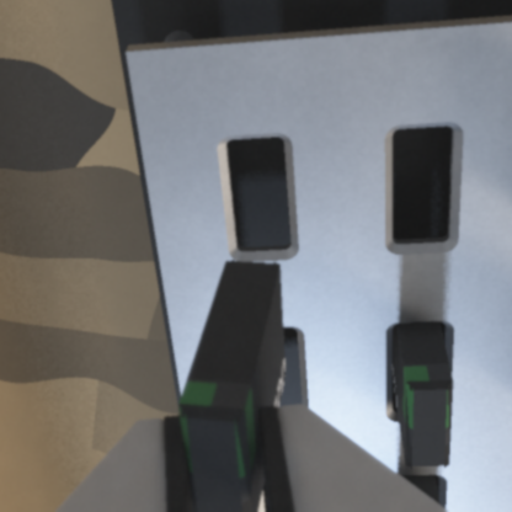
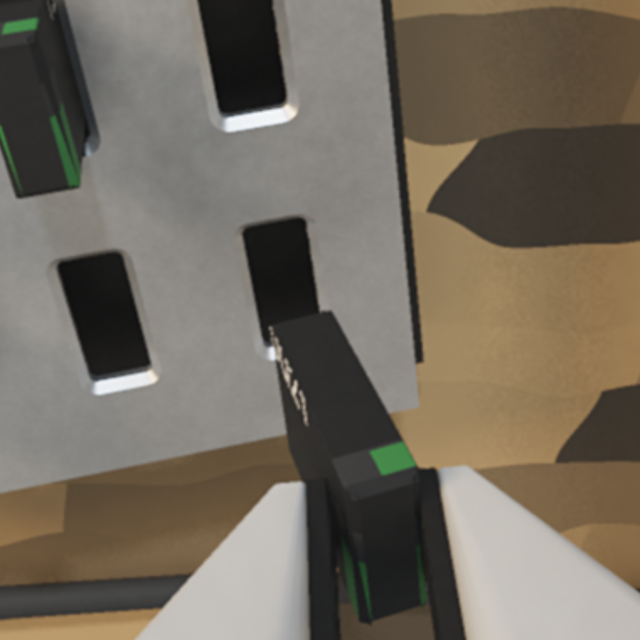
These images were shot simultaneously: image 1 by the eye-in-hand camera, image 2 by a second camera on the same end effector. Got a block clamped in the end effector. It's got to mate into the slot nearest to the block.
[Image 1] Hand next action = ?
Swing the block's back end 8° right, pivoting on its leading end. Move the block 3 mm closer to the camera. Then slide it straight in.
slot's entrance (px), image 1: [259, 200]
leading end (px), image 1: [257, 315]
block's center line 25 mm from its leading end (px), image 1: [221, 455]
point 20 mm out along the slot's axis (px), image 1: [256, 277]
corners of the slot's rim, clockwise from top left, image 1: [224, 143], [284, 139], [291, 253], [236, 256]
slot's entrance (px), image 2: [285, 289]
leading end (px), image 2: [307, 377]
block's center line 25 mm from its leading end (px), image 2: [380, 532]
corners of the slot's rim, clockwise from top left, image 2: [241, 232], [307, 220], [325, 342], [264, 354]
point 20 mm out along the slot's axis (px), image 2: [306, 380]
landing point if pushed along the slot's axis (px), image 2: [281, 268]
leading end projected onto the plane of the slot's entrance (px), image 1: [261, 219]
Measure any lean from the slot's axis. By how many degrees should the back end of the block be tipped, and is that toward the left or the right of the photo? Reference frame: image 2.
8°, toward the left.
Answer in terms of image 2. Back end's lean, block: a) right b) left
a
